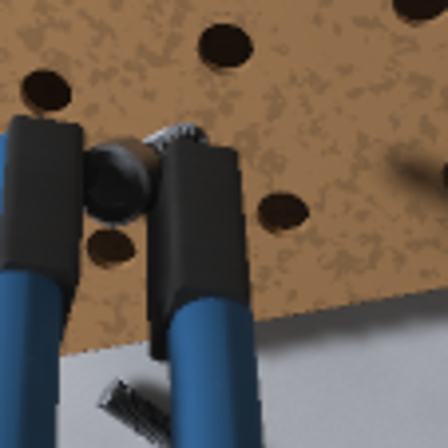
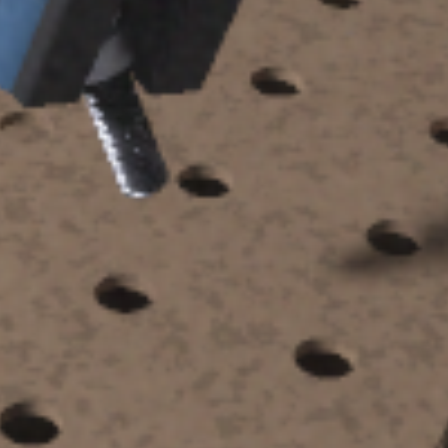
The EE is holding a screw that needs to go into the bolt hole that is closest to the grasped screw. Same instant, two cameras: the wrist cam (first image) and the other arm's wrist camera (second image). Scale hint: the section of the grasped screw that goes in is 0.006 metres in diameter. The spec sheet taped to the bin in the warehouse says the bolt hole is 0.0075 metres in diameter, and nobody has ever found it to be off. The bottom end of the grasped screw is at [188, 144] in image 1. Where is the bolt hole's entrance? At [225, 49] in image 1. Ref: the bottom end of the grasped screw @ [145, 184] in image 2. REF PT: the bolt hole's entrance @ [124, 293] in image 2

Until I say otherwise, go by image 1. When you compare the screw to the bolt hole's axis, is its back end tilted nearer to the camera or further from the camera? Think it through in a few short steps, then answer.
Tip at [188, 144]
20 mm back along its center line: [119, 180]
If it were straight, that would be at [159, 231]
The difference has a component of 29.6 px nearer to the camera
At about 7.58 px/mm, that's 29.6 / 7.58 = 3.9 mm
Its back end leans asin(3.9 / 20) = 11° that way, so its tip points further from the camera
=> Nearer
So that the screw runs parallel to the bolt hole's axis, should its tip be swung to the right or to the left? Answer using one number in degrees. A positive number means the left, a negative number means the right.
+17
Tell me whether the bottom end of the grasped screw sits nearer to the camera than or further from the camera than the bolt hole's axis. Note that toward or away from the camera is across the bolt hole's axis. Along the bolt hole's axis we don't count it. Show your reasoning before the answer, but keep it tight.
Image 1: tip at [188, 144], bolt hole at [225, 49]
Image 2: tip at [145, 184], bolt hole at [124, 293]
Let g be the gap along the axis, d the offset away from image 1's camera, and s the offset to the right in image 1
s ≈ -0.7 mm
In image 1 it looks 12.3 mm out along the axis: 0.44 g + 0.9 d = 12.3
In image 2 it looks 12.8 mm out along the axis: 0.78 g - 0.52 d + 0.35 s = 12.8
Solving: g = 19.5 mm, d = 4.1 mm
=> Further
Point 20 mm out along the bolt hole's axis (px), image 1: [202, 120]
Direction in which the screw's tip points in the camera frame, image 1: [0.42, -0.25, 0.87]
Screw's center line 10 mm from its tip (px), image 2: [119, 116]
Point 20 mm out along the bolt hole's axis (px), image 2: [132, 160]
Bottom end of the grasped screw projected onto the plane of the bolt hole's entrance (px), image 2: [137, 314]
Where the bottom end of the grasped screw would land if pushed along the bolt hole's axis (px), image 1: [211, 74]
